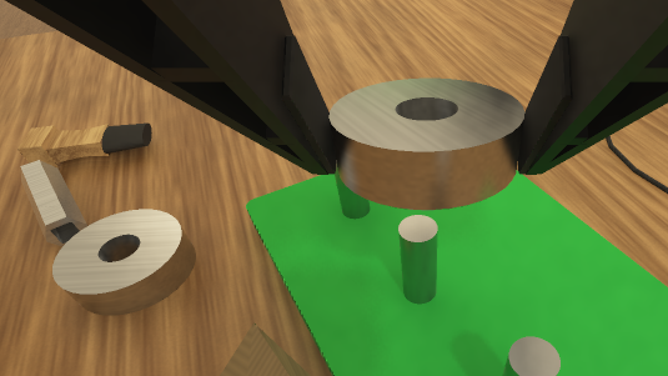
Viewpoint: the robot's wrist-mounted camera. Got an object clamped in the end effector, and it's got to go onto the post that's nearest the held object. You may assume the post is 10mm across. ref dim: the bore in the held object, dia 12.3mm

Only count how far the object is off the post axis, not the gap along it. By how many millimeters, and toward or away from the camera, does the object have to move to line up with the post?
2 mm away from the camera.
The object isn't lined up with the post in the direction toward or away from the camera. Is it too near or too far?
Too near
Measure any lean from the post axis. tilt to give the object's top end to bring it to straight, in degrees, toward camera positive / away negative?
+8°
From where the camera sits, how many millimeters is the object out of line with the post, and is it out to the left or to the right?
2 mm, to the right
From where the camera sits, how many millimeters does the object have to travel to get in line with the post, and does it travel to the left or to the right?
2 mm, to the left
